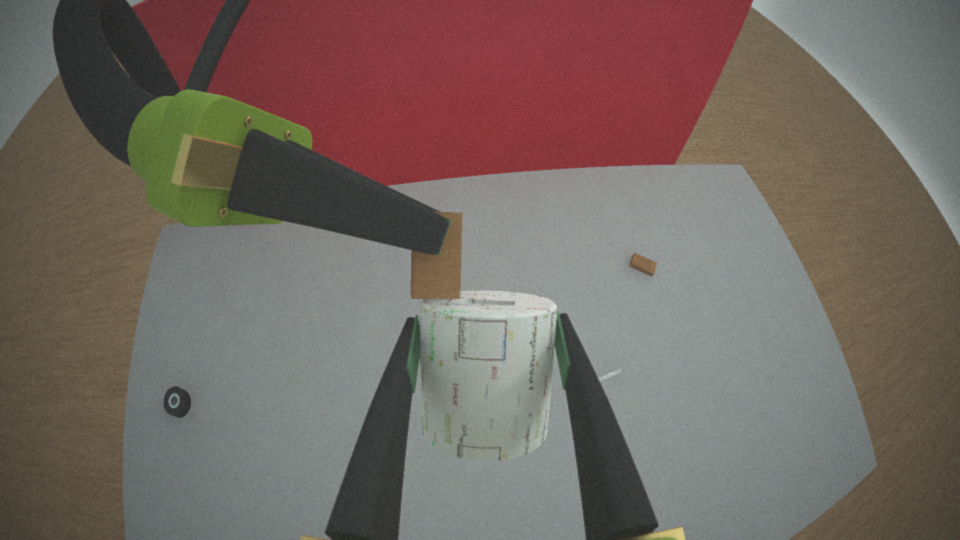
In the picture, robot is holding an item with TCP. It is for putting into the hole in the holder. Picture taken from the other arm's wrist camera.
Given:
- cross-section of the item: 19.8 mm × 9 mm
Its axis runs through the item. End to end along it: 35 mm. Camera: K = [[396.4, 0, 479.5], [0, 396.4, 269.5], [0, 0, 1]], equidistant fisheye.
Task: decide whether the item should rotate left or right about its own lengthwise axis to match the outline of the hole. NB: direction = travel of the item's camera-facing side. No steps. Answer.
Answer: left
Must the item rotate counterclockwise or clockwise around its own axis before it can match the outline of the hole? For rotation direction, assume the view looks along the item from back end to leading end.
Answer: clockwise
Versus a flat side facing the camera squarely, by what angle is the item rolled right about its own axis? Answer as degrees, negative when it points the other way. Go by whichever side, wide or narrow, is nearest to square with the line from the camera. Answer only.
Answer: 8
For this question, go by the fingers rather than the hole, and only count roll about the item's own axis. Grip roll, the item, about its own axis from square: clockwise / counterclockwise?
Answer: counterclockwise
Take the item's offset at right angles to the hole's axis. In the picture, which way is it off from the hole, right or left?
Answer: left
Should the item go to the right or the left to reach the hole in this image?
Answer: The right
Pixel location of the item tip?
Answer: (435, 297)
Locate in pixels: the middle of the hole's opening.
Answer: (489, 302)
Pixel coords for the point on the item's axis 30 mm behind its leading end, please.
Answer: (436, 224)
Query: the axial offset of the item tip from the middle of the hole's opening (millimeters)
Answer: 1 mm
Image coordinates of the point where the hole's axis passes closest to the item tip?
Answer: (489, 298)
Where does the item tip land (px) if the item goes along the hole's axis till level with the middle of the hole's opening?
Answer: (435, 301)
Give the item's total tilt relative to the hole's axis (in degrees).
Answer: 2°
